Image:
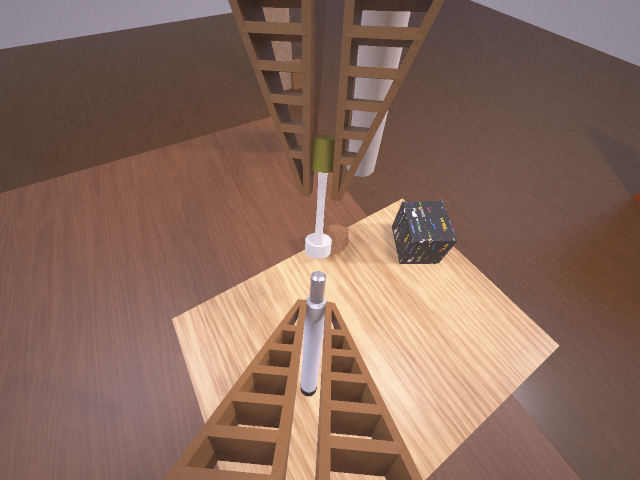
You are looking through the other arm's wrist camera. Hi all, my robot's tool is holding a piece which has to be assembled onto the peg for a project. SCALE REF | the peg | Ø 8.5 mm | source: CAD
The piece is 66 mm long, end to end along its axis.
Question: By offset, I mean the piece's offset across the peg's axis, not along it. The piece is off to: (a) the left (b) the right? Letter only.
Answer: a
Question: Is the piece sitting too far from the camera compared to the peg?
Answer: Yes
